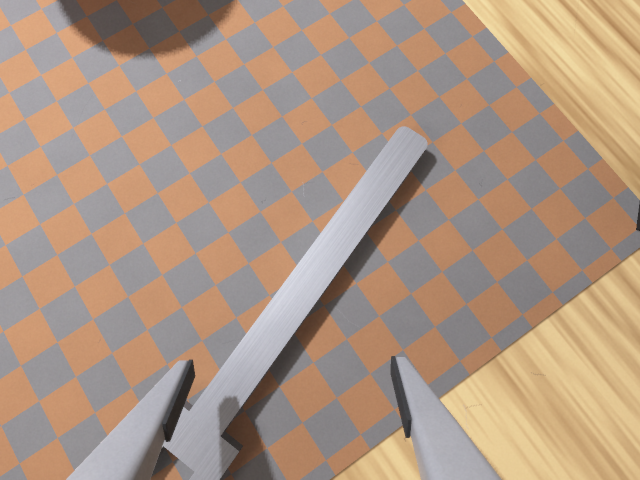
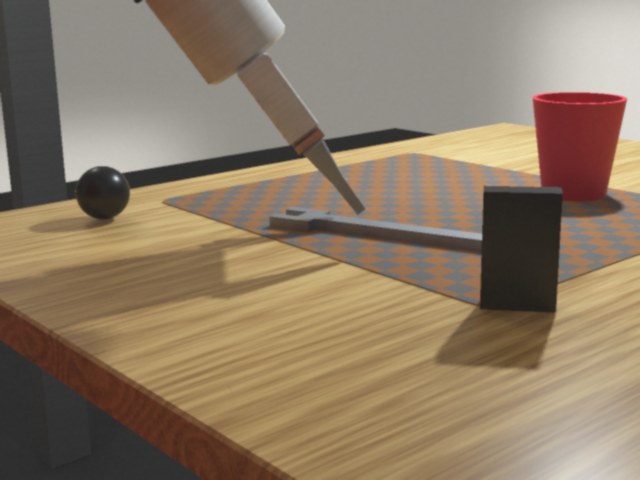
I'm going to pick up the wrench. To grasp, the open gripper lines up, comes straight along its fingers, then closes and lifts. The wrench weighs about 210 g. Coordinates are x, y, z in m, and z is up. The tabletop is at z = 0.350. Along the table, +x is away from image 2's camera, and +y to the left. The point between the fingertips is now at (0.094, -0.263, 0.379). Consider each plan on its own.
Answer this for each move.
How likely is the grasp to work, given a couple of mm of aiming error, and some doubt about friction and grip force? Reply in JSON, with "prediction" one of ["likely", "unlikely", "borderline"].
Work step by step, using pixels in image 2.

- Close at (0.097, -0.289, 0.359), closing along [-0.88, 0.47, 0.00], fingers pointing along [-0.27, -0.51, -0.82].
Open fingertips: (368, 235) and (406, 213)
Their height above the table: 0.009 m
Way in: clear.
The fingers overlap it by 0.002 m from their tips.
Width at the pads: 0.014 m
Once gripped, the pads press on it head-on.
Weight: about 210 g
Center of mass: (374, 229)
The pads can hold that.
Answer: {"prediction": "likely"}

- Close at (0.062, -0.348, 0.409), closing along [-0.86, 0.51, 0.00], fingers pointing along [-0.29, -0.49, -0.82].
Open fingertips: (460, 174) and (496, 157)
Their height above the table: 0.059 m
Way in: clear.
Between the pads: nothing. They close 0.084 m to the side of it.
Answer: {"prediction": "unlikely"}

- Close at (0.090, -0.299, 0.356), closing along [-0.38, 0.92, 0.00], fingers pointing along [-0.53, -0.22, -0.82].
Open fingertips: (361, 236) and (443, 225)
Their height above the table: 0.006 m
Way in: clear.
The fingers overlap it by 0.006 m from their tips.
They meet a corner or a slope.
That's too steep for friction to hold.
Answer: {"prediction": "unlikely"}

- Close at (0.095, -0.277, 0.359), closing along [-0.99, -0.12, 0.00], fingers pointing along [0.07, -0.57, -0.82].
Open fingertips: (365, 213) and (380, 237)
Their height above the table: 0.009 m
Way in: clear.
The fingers overlap it by 0.002 m from their tips.
They meet a corner or a slope.
That's too steep for friction to hold.
Answer: {"prediction": "unlikely"}

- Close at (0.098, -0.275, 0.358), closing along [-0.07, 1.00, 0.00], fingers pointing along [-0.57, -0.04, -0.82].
Open fingertips: (323, 227) and (414, 224)
Their height above the table: 0.008 m
Way in: clear.
The fingers overlap it by 0.004 m from their tips.
They meet a corner or a slope.
That's too steep for friction to hold.
Answer: {"prediction": "unlikely"}

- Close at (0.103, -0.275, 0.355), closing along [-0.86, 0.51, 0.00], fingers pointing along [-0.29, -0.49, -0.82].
Open fingertips: (347, 239) and (389, 217)
Their height above the table: 0.005 m
Way in: clear.
The fingers overlap it by 0.007 m from their tips.
Width at the pads: 0.014 m
Once gripped, the pads press on it head-on.
Weight: about 210 g
Center of mass: (374, 229)
The pads can hold that.
Answer: {"prediction": "likely"}

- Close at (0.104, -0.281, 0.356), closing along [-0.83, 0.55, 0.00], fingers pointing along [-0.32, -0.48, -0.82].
Open fingertips: (353, 236) and (399, 216)
Their height above the table: 0.006 m
Way in: clear.
The fingers overlap it by 0.006 m from their tips.
Width at the pads: 0.015 m
Once gripped, the pads press on it head-on.
Weight: about 210 g
Center of mass: (374, 229)
The pads can hold that.
Answer: {"prediction": "likely"}

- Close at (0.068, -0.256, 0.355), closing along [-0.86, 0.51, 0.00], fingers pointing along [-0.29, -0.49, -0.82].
Open fingertips: (320, 253) and (366, 230)
Their height above the table: 0.005 m
Way in: a finger hits the wrench at (359, 224).
Answer: {"prediction": "unlikely"}
